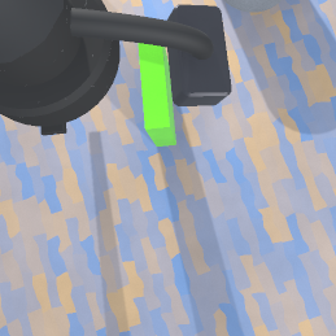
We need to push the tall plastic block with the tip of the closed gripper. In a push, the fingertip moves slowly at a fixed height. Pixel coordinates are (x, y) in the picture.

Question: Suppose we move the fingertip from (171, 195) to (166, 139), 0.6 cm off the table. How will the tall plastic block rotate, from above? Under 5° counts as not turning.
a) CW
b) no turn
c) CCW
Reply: b
